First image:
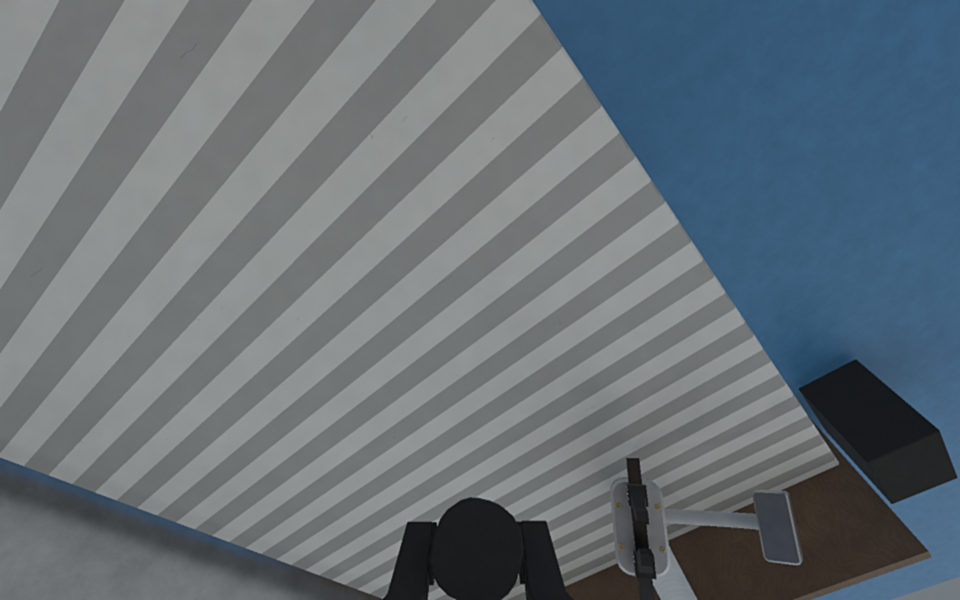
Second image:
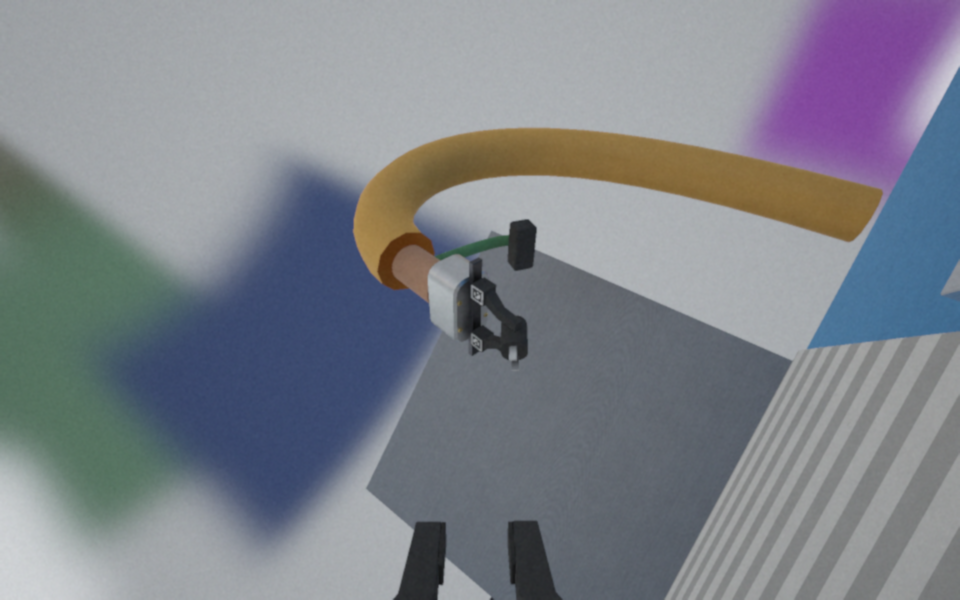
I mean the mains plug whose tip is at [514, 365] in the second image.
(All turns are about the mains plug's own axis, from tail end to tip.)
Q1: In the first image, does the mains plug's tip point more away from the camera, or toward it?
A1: Away
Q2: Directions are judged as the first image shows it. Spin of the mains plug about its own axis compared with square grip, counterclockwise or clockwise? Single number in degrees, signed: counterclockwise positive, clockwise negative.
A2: -13
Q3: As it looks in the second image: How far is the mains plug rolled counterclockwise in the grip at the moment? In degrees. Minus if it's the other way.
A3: 13
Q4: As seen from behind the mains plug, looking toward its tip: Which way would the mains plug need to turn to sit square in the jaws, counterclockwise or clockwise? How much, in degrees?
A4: 13 degrees counterclockwise
